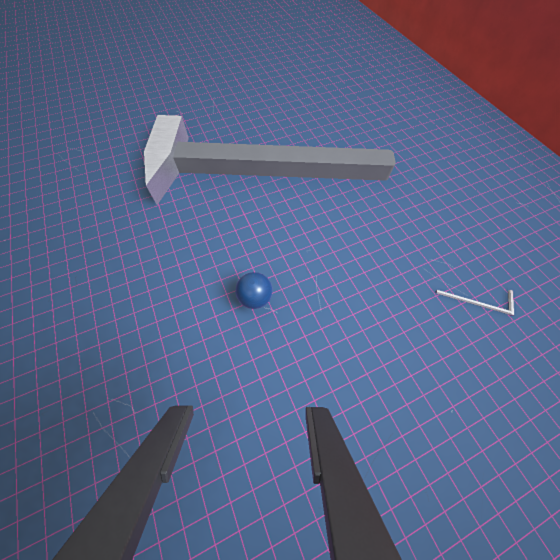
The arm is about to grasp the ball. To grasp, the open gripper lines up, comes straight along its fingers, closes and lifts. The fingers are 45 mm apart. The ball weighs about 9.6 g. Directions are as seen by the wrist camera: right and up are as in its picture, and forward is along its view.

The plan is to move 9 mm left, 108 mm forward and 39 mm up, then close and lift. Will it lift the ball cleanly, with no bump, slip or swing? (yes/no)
no

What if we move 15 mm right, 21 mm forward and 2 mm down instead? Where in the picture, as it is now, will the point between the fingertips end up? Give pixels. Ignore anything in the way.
[285, 393]

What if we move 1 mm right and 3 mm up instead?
[252, 402]

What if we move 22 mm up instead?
[249, 355]

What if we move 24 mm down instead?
[249, 469]
